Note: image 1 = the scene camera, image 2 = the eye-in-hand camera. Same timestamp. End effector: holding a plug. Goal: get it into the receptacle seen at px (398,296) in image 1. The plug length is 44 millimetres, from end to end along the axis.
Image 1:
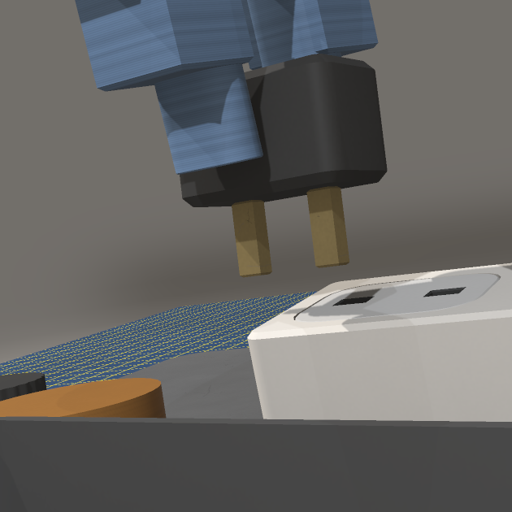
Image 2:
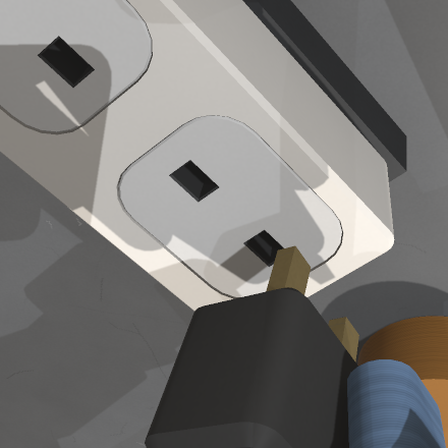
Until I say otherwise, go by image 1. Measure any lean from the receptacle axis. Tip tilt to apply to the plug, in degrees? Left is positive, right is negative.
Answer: -4°
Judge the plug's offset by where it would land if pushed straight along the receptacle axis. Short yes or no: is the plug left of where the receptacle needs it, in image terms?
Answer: Yes
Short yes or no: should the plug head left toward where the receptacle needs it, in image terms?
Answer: No
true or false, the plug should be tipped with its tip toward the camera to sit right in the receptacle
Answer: false
